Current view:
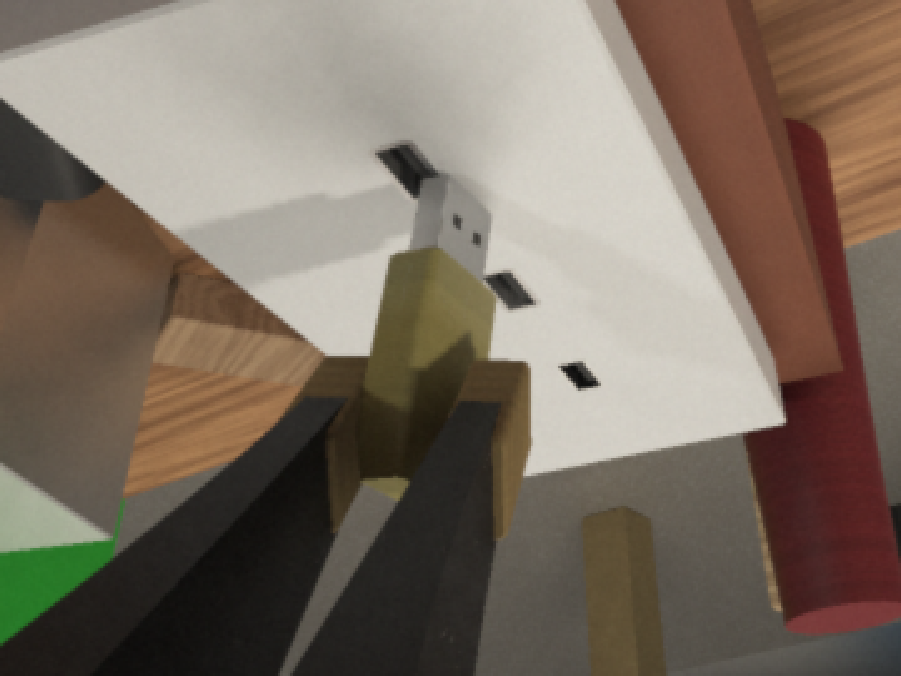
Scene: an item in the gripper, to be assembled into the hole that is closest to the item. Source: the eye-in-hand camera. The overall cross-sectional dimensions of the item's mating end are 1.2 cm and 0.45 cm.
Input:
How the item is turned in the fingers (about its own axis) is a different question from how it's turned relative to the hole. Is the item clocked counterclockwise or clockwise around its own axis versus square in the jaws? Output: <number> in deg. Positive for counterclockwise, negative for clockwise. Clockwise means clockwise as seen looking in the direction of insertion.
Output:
21.0

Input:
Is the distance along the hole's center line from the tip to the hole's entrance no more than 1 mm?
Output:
yes
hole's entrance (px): (411, 172)

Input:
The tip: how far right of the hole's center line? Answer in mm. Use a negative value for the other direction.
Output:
6.5

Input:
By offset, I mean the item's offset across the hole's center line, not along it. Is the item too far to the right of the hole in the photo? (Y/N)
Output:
Y

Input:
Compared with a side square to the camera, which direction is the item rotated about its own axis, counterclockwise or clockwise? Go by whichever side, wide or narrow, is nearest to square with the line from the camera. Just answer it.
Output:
counterclockwise
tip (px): (458, 196)
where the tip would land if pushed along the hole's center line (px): (458, 194)
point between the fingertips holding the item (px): (428, 401)

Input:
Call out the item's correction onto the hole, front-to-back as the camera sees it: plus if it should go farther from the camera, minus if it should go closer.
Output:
-4.9 mm

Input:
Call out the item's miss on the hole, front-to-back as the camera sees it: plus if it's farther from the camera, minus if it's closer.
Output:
+4.9 mm
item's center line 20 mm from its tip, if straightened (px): (456, 328)
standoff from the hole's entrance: 0.5 mm

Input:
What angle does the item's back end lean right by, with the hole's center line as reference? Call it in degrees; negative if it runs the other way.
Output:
-7.1

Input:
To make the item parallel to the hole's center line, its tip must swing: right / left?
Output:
left
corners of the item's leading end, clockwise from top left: (421, 178), (450, 172), (493, 214), (466, 219)

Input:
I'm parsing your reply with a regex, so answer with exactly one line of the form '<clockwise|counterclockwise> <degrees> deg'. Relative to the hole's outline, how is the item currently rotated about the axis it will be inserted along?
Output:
counterclockwise 6.6 deg
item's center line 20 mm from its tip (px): (436, 332)

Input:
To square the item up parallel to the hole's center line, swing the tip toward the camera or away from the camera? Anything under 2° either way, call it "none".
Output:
away
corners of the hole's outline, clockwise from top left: (374, 152), (407, 143), (446, 192), (414, 199)
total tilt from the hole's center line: 8.3°
